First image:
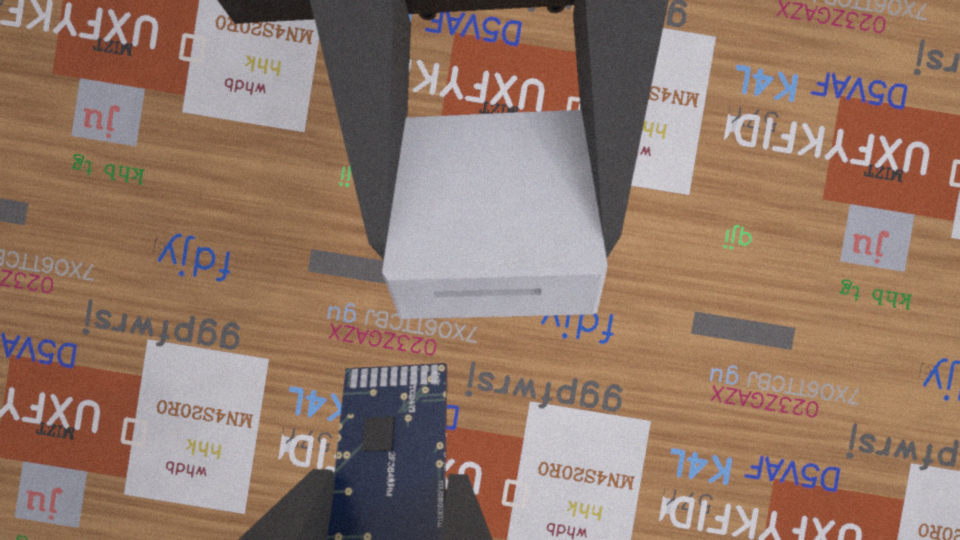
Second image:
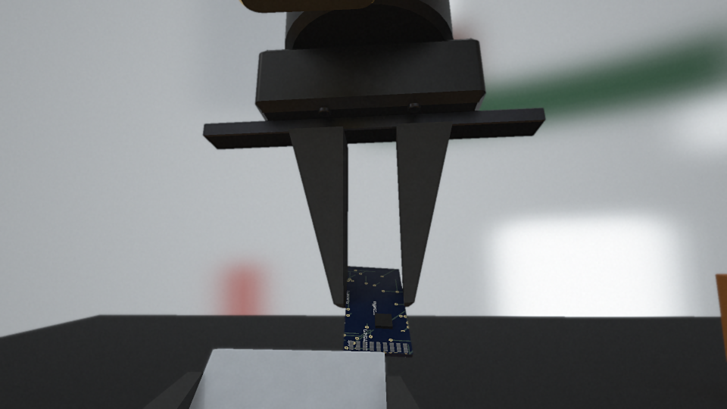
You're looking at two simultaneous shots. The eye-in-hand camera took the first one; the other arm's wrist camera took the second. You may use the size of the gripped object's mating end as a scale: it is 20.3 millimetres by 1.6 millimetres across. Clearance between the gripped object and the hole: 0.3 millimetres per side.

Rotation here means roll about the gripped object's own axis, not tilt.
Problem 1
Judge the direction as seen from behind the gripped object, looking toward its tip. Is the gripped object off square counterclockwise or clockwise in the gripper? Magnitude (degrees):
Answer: Counterclockwise, 7.5 degrees

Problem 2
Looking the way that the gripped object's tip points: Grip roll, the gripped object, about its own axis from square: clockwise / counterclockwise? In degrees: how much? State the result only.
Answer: Counterclockwise, 7.5 degrees

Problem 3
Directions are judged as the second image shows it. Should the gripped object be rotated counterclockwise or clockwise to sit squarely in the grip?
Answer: Counterclockwise

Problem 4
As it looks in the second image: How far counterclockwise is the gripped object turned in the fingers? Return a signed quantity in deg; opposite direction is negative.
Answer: -7.5
